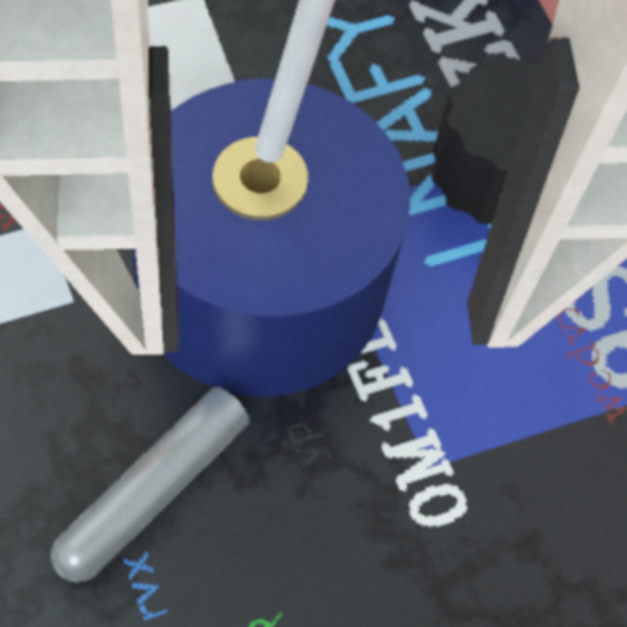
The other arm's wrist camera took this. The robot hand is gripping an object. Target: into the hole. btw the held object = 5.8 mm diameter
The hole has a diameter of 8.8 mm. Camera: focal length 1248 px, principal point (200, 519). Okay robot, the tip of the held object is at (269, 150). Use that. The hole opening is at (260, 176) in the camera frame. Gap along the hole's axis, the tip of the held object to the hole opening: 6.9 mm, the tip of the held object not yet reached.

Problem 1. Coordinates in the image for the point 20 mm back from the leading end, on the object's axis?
(291, 81)

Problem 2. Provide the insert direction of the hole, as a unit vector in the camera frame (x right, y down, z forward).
[-0.01, 0.35, 0.93]

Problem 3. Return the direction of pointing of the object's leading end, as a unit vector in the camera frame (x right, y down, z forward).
[-0.16, 0.38, 0.91]

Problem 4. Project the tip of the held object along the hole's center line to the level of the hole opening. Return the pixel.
(267, 171)

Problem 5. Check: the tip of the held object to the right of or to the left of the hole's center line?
right

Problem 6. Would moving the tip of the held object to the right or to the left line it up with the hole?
left

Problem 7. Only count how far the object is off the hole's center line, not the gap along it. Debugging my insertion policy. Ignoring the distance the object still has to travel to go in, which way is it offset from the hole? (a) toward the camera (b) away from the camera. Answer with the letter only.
b

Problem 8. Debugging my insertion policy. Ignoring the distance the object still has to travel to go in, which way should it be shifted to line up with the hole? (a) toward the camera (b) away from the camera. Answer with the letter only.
a

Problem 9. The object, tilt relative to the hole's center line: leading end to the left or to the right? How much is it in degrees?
8 deg left

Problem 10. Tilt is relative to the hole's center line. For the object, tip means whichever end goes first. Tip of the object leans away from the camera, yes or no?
No

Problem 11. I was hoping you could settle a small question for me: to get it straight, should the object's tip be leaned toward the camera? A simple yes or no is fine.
No
